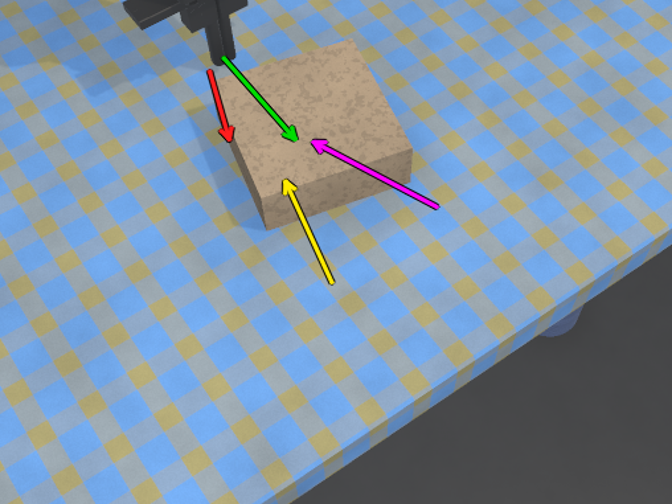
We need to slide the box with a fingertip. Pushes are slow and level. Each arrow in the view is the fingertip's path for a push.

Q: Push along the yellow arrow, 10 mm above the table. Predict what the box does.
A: It slides, and turns clockwise by about 10° (seen from above).
